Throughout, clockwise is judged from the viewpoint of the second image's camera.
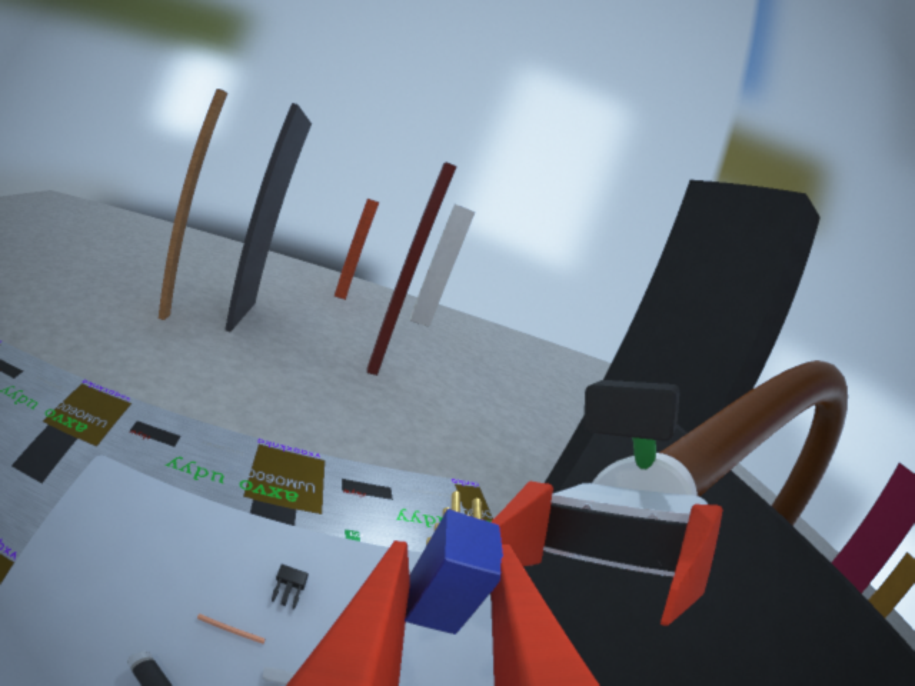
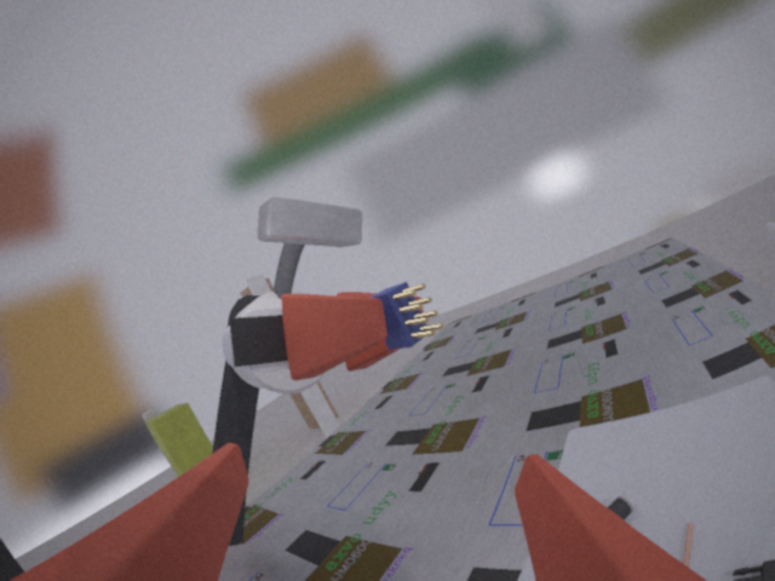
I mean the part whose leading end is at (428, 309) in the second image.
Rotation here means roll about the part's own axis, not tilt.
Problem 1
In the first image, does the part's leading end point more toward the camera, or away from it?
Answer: away
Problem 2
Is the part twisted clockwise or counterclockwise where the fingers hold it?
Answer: counterclockwise
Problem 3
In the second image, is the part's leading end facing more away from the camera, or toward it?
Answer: toward
